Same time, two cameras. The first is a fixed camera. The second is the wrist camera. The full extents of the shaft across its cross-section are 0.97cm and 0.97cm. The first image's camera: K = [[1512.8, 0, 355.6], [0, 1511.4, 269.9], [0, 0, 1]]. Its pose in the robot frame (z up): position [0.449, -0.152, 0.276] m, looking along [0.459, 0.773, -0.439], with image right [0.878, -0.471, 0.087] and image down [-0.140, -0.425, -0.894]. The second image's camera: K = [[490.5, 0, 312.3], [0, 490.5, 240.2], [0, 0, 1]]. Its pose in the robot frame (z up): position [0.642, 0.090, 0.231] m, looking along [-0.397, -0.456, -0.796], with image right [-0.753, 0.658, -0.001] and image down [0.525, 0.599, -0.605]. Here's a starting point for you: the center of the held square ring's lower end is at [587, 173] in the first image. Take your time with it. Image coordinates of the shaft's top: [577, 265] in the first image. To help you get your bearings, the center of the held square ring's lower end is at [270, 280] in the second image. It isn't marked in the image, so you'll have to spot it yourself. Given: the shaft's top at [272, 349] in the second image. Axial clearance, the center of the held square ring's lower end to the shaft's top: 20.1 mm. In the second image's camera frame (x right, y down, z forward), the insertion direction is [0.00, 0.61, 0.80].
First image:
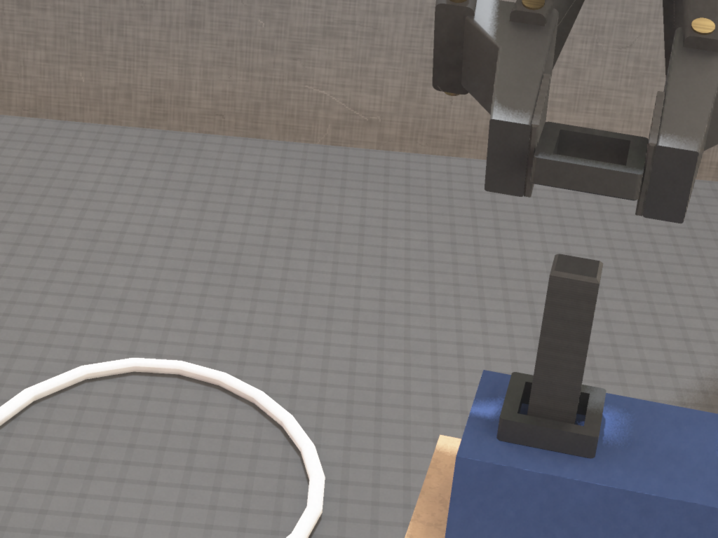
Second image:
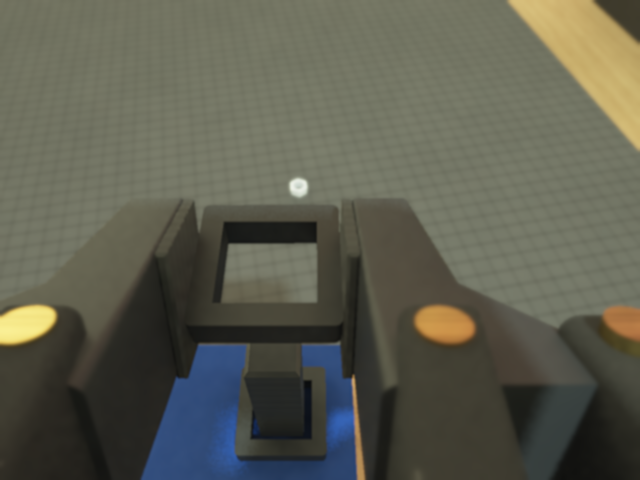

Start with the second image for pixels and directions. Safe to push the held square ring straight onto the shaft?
Yes. It's lined up and straight, so guide it straight on.
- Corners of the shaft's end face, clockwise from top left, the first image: [558, 253], [599, 260], [596, 278], [554, 270]
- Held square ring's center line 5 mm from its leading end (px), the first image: [592, 148]
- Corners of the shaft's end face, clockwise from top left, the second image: [251, 328], [296, 328], [295, 371], [247, 371]
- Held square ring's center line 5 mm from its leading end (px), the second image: [267, 261]
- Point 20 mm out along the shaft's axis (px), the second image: [263, 289]
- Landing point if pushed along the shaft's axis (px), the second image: [278, 341]
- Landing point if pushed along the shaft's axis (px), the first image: [572, 267]
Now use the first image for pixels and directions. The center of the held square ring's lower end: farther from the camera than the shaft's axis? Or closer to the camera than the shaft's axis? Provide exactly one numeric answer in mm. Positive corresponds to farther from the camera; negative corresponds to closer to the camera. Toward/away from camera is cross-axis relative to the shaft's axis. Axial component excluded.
-1.4
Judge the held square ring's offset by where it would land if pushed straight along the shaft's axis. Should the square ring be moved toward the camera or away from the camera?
away from the camera
